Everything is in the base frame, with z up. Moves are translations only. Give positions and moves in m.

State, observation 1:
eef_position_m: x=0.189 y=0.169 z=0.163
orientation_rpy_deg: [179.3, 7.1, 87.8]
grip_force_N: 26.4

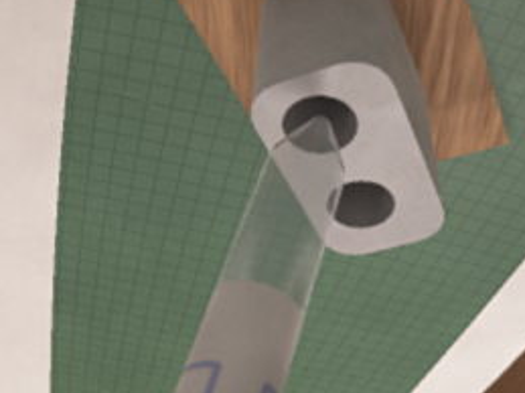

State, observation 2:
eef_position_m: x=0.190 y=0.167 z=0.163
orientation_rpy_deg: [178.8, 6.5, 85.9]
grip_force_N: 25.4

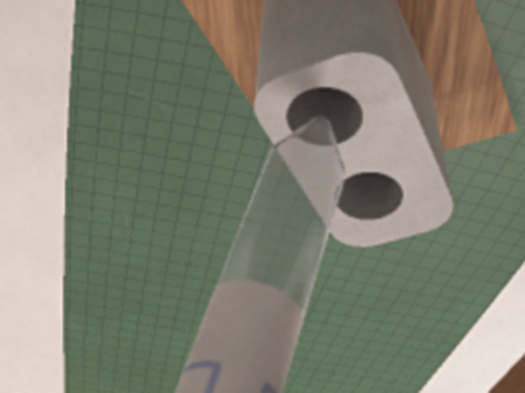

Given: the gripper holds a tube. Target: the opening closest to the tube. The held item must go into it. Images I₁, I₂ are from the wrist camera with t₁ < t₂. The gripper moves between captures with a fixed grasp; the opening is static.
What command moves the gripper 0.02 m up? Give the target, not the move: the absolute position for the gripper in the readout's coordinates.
x=0.190 y=0.167 z=0.183
